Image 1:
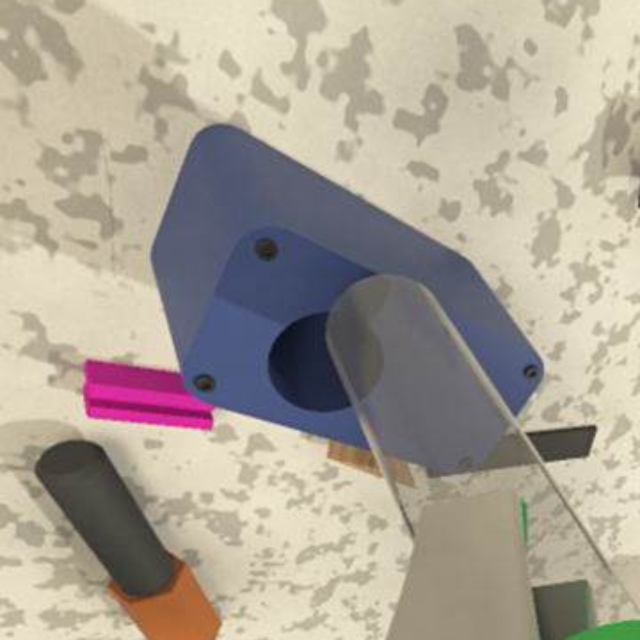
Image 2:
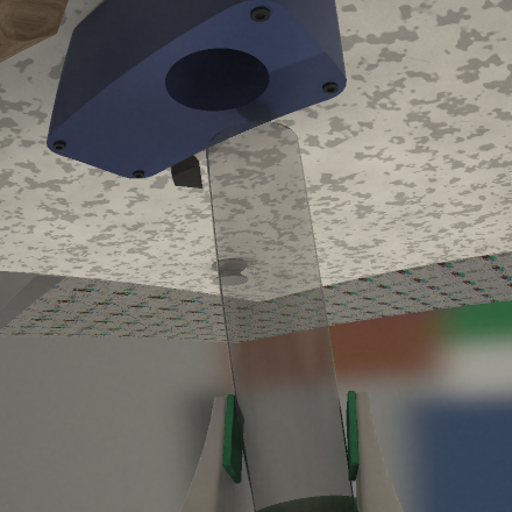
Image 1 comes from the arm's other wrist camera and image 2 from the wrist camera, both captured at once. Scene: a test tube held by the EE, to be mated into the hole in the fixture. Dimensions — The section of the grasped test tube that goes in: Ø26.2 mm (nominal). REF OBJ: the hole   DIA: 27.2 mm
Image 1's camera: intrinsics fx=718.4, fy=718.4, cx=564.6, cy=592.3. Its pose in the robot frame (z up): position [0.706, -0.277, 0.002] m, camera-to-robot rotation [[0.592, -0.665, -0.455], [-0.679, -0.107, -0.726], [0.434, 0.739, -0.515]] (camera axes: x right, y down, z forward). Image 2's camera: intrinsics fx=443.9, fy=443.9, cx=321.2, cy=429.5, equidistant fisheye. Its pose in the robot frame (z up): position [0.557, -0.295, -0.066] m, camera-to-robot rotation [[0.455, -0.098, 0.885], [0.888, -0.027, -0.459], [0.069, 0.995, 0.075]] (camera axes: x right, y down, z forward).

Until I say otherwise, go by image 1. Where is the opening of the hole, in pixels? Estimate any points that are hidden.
(327, 364)
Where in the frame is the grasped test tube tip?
(386, 331)
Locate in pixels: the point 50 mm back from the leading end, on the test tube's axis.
(460, 468)
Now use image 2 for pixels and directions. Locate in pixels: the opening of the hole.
(217, 82)
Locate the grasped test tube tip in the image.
(251, 144)
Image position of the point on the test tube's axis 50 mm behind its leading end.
(274, 309)
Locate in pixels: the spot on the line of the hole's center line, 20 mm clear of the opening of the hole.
(215, 140)
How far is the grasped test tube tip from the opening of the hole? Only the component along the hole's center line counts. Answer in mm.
12 mm
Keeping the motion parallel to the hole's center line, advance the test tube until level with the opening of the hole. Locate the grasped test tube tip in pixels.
(251, 113)
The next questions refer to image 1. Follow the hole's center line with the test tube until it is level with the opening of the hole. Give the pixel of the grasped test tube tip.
(370, 303)
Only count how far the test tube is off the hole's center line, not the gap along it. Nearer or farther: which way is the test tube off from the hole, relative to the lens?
Nearer
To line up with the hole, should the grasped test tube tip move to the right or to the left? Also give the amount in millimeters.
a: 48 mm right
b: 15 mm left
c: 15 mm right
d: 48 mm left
b
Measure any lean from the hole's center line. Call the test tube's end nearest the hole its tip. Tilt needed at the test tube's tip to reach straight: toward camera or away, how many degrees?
Toward, 5°
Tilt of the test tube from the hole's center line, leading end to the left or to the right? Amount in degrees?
Right, 1 degree
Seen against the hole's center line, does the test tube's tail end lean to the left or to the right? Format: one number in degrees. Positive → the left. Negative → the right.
1
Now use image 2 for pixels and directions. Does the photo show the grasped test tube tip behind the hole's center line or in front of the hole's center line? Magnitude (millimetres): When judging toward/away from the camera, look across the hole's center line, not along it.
Behind, 16 mm
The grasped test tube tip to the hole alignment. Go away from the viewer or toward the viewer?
Toward
